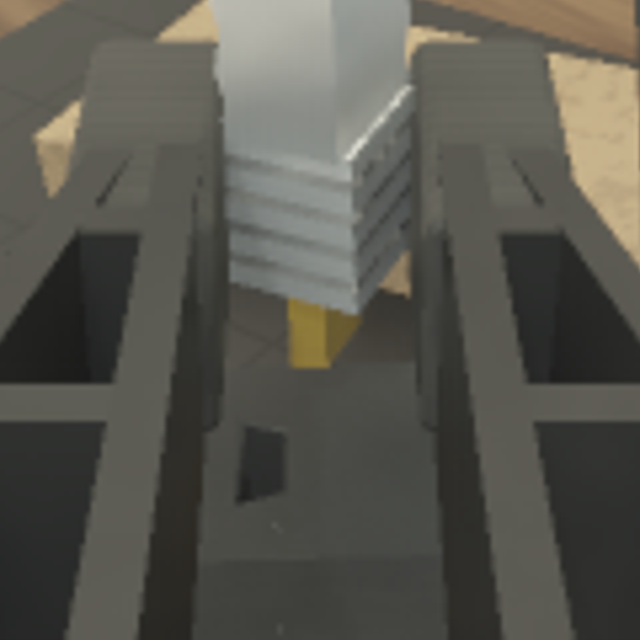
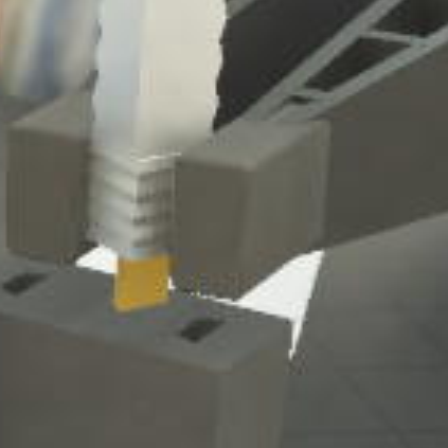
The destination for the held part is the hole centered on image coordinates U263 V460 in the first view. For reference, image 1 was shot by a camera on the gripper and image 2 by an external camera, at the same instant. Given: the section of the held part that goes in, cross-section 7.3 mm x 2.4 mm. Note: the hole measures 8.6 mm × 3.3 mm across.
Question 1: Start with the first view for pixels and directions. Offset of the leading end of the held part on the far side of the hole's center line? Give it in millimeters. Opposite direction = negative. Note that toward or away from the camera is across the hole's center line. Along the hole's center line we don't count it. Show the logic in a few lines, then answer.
The first view: tip at [328, 343], hole at [263, 460]
The second view: tip at [137, 303], hole at [197, 328]
Let g be the gap along the axis, d the offset away from the first view's camera, and s the offset to the right in the first view
s ≈ 5.3 mm
In the first view it looks 8.2 mm out along the axis: 0.74 g + 0.67 d - 0.02 s = 8.2
In the second view it looks 2.3 mm out along the axis: 0.93 g - 0.35 d + 0.14 s = 2.3
Solving: g = 4.5 mm, d = 7.5 mm
=> 7.5
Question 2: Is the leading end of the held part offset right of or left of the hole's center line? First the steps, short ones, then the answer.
Tip at [328, 343], hole at [263, 460]
Gap along the axis ≈ 4.5 mm
Pushed straight in, it lands at [330, 389]
Its miss has a component of 72.0 px right
Scale that way ≈ 13.56 px/mm
Offset = 72.0 / 13.56 = 5.3 mm
=> Right
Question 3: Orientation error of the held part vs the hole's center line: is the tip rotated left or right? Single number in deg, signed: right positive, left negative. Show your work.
Tip at [328, 343]
20 mm back along its center line: [318, 113]
If it were straight, that would be at [318, 113]
The difference has a component of 0.0 px right
At about 14.7 px/mm, that's 0.0 / 14.7 = 0.0 mm
Its back end leans asin(0.0 / 20) = 0° that way
=> 0
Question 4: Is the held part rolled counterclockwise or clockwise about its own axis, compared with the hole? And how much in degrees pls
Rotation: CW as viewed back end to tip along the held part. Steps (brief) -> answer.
Across its tip, its midline runs from [314, 339] to [343, 347]
Matched to the hole, that would run from [312, 343] to [345, 342]
So it's rolled about 26° clockwise
=> Clockwise, 26°
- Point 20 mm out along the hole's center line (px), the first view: [246, 233]
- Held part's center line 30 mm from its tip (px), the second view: [158, 64]
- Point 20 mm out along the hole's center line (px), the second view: [213, 174]
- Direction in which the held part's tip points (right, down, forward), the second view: [-0.03, 0.86, 0.50]
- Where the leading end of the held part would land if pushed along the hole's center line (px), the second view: [134, 337]
